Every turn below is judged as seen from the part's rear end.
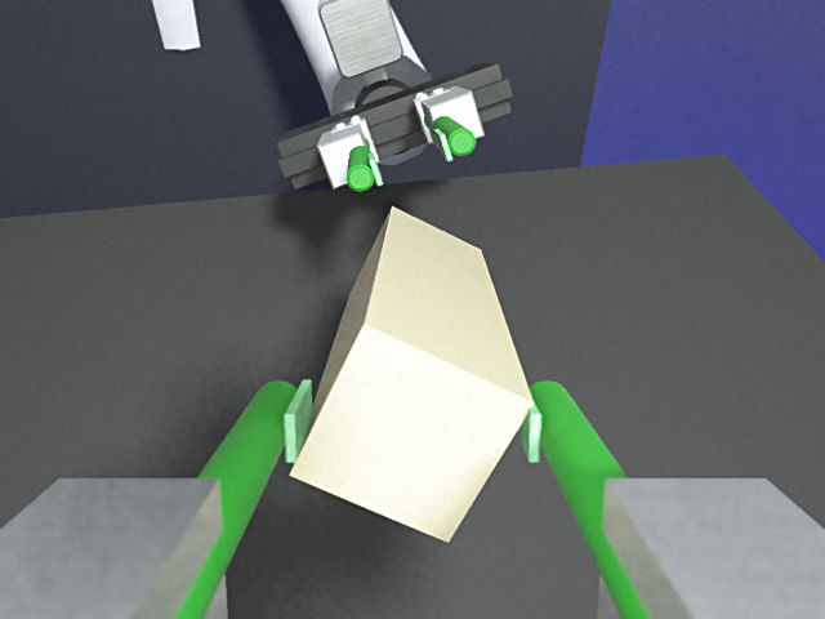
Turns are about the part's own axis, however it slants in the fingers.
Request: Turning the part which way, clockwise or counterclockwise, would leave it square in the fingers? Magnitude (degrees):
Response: Counterclockwise, 26°
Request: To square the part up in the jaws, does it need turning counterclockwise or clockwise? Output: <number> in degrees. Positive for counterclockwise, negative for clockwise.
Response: 26
